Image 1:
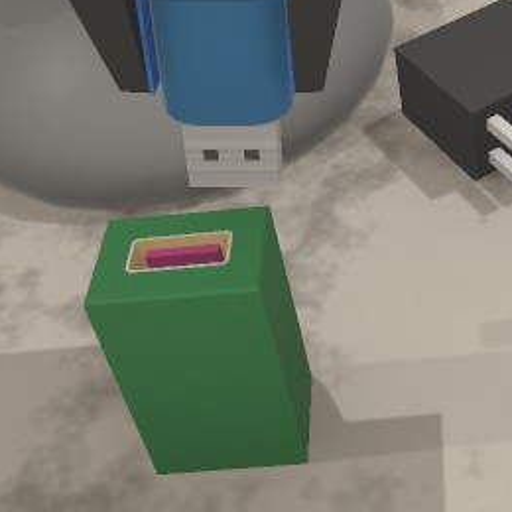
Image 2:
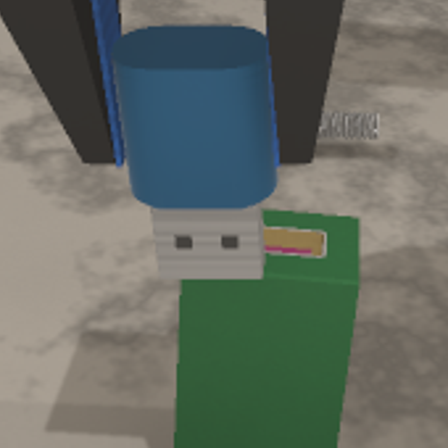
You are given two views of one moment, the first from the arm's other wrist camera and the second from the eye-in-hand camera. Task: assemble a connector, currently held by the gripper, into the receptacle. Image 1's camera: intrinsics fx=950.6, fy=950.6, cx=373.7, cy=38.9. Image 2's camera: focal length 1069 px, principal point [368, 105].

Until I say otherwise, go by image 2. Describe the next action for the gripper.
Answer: Tilt the connector's rear end 7 deg right and 3 deg farther from the camera, pivoting on its tip. Move the connector 7.3 mm right and 9.7 mm farther from the camera. Then slide it straight in.
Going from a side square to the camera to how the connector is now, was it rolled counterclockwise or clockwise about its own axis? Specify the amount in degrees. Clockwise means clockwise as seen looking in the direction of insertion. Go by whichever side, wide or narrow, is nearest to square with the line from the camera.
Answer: clockwise, 11 deg
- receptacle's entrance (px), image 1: [179, 251]
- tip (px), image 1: [236, 177]
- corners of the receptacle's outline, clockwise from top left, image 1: [135, 241], [230, 232], [225, 262], [127, 270]
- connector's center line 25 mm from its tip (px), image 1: [221, 16]
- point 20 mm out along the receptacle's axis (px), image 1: [139, 132]
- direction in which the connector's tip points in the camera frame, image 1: [0.00, 0.85, 0.53]
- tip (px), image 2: [213, 268]
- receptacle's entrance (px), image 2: [274, 240]
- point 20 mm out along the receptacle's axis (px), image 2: [287, 104]
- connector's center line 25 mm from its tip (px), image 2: [195, 86]
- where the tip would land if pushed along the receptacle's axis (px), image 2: [212, 285]
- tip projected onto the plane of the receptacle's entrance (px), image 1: [240, 191]
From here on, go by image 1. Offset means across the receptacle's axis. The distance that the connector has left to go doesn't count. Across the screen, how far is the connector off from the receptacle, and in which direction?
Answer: 9.7 mm to the right
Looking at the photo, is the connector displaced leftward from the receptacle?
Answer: No
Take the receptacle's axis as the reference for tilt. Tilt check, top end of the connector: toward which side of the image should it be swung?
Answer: Left
